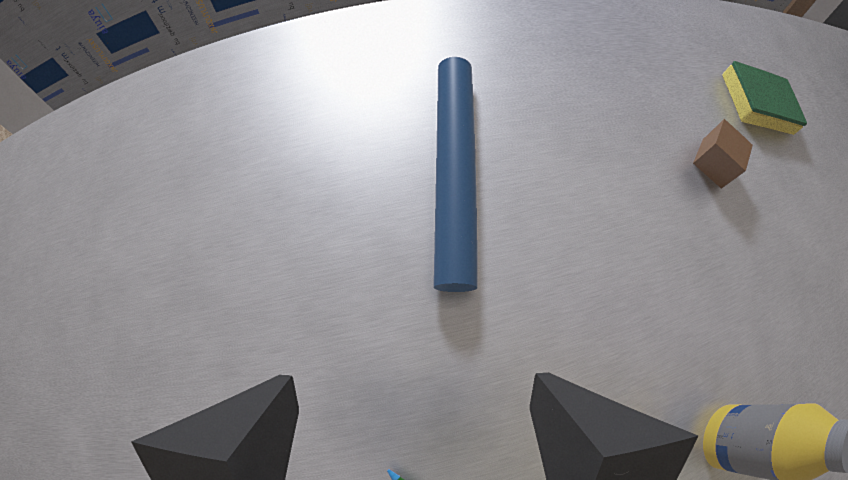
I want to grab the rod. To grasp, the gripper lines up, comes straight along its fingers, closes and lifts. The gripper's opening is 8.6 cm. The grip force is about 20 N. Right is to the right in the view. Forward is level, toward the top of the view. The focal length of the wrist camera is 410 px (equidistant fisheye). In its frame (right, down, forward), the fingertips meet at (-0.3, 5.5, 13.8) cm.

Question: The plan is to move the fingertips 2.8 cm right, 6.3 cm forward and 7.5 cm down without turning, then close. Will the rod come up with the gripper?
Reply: No

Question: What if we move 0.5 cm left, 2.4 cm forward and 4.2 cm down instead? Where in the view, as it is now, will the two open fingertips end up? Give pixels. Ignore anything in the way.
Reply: (311, 337) and (494, 336)

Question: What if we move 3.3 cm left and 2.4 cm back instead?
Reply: (215, 446) and (441, 460)

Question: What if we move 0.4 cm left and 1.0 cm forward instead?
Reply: (286, 365) and (520, 365)

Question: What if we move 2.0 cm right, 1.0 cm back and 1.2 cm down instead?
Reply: (354, 418) and (570, 409)
